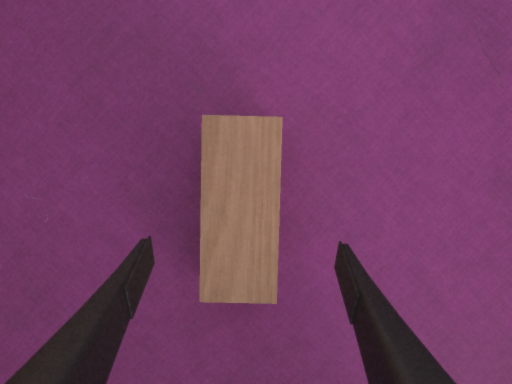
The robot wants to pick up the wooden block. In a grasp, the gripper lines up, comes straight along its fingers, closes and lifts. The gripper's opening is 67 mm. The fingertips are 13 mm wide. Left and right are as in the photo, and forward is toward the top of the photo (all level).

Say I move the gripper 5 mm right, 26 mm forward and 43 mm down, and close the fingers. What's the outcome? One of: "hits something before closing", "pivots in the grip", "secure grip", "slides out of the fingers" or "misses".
secure grip

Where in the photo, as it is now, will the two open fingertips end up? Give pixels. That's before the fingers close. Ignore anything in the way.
(188, 175) and (326, 178)

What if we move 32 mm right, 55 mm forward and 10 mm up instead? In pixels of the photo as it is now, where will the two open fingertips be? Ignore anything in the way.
(238, 88) and (444, 94)

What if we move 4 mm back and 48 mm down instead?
(181, 234) and (313, 238)

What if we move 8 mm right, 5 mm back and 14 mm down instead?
(183, 253) and (348, 258)

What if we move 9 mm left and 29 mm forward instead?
(126, 169) and (313, 174)

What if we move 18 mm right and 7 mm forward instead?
(202, 230) and (386, 235)

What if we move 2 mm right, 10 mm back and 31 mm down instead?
(177, 255) and (323, 258)

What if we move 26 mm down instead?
(170, 235) and (322, 239)

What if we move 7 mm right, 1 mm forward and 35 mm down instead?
(190, 230) and (334, 233)
